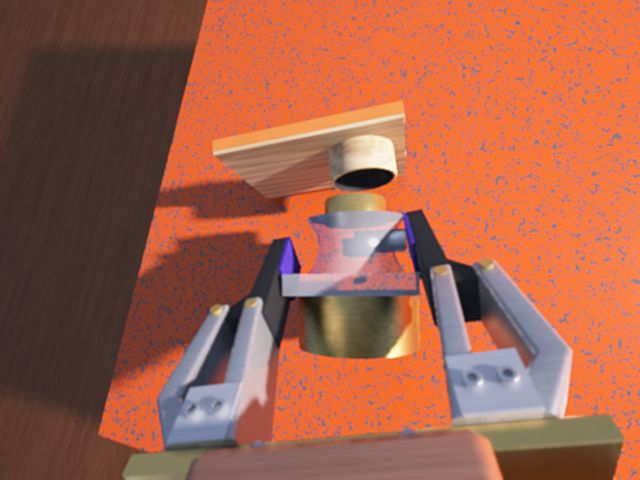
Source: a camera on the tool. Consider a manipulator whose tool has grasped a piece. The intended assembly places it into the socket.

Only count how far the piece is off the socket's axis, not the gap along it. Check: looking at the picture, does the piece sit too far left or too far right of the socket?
Too far left
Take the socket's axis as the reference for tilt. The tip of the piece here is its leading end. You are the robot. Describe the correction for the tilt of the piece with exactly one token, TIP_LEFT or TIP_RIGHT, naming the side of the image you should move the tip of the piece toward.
TIP_LEFT
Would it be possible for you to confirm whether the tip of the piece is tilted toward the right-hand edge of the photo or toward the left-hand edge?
It is tilted toward the right-hand edge.
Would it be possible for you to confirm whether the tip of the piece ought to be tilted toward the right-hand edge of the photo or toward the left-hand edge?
It ought to be tilted toward the left-hand edge.
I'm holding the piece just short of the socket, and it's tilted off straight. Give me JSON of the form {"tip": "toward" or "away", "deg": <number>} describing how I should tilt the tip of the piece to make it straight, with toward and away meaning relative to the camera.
{"tip": "away", "deg": 6}
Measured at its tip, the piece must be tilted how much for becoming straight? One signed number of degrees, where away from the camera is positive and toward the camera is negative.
+6°
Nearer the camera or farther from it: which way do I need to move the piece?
Farther from it.
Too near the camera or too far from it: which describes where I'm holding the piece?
Too near the camera.
